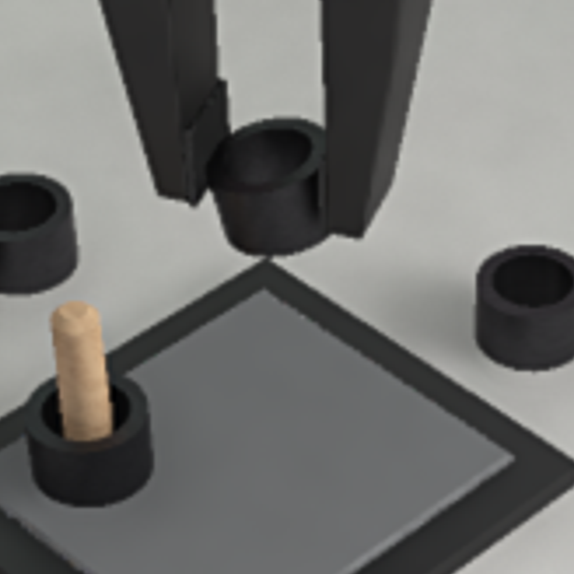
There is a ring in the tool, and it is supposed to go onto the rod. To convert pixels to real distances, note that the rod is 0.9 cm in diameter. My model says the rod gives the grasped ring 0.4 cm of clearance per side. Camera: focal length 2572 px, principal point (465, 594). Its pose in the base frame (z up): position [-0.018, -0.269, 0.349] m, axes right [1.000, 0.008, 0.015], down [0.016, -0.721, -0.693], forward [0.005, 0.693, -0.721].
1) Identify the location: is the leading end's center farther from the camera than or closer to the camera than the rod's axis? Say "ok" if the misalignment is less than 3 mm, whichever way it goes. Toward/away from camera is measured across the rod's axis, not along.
farther
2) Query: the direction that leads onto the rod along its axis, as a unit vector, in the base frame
[0.00, 0.00, -1.00]
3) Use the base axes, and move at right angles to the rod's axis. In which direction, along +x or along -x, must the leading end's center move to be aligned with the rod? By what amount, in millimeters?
-x, 38 mm
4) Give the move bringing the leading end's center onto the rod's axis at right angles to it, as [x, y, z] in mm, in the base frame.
[-37.6, -21.1, 0.0]
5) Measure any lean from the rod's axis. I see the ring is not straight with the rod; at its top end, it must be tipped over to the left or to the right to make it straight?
It must be tipped to the right.
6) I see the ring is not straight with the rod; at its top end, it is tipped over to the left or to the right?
It is tipped to the left.
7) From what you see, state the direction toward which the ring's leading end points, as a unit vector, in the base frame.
[0.20, -0.02, -0.98]
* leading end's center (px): (286, 219)
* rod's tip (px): (73, 309)
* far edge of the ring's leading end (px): (281, 183)
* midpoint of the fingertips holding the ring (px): (275, 195)
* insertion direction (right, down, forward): [-0.01, 0.69, 0.72]
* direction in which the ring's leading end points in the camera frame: [0.19, 0.70, 0.69]
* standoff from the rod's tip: 5 mm
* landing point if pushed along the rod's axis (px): (287, 240)
